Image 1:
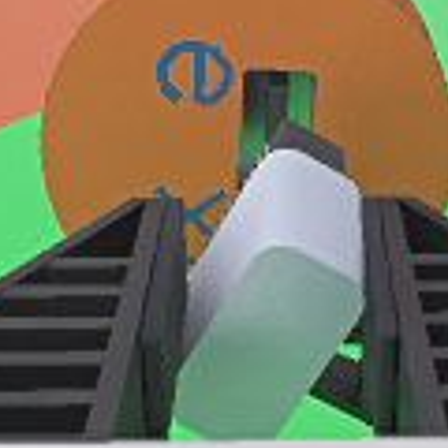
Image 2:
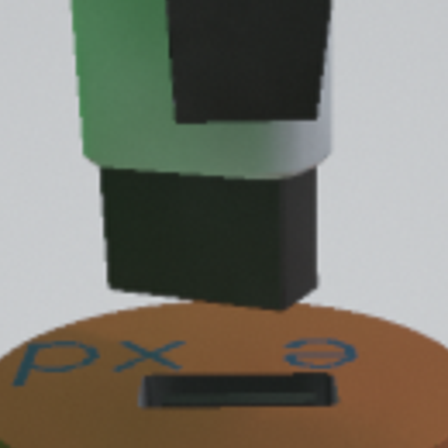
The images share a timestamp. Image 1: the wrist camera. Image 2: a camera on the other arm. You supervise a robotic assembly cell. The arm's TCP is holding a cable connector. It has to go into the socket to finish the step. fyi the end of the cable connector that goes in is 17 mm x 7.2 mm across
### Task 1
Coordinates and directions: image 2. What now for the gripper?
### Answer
Turn the cable connector 27° counterclockwise, as seen from its tail end. Move the cable connector 2.1 mm right. Then guide it straight in.

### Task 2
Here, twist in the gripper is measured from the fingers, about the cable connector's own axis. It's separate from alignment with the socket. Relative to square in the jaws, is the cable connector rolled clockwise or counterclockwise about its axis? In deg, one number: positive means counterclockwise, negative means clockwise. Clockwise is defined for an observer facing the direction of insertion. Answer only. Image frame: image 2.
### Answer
-31
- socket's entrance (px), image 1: (275, 149)
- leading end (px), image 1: (273, 200)
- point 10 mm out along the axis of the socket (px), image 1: (274, 184)
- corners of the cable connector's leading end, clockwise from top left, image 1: (285, 115), (347, 150), (262, 281), (201, 249)
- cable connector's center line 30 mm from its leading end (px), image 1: (263, 346)
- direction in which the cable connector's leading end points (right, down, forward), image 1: [-0.01, -0.44, 0.90]
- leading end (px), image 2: (212, 289)
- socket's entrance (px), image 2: (238, 389)
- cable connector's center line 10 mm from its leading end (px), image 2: (207, 171)
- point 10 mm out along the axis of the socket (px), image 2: (236, 280)
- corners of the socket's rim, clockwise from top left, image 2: (142, 374), (334, 372), (340, 406), (136, 408)
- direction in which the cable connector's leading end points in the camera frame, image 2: [0.03, 0.90, 0.43]
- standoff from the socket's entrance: 9.2 mm
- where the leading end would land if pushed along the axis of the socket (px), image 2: (214, 390)
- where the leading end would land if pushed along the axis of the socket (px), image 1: (274, 167)

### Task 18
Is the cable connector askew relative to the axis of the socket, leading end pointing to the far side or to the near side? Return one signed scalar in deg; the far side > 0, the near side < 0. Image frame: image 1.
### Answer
-1

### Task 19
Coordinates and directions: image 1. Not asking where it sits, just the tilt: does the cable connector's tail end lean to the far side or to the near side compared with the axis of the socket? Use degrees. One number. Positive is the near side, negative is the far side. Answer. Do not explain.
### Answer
-1
